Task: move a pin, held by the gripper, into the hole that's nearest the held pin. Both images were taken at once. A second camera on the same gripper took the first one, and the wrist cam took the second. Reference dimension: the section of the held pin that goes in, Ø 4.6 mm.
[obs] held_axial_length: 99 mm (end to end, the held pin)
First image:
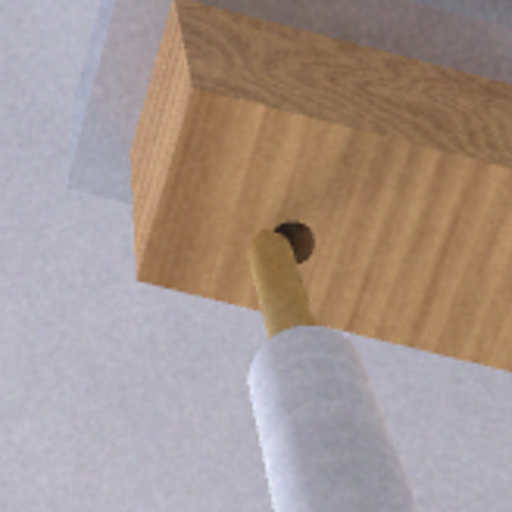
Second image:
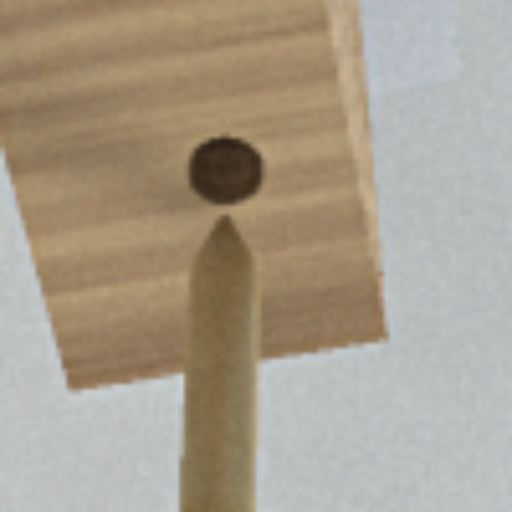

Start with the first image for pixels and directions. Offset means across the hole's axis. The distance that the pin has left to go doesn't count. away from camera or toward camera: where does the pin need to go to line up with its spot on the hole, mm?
away from camera, 2.4 mm
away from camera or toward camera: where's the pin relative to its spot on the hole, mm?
toward camera, 2.4 mm
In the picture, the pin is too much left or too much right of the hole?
Too much left
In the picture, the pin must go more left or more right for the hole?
More right
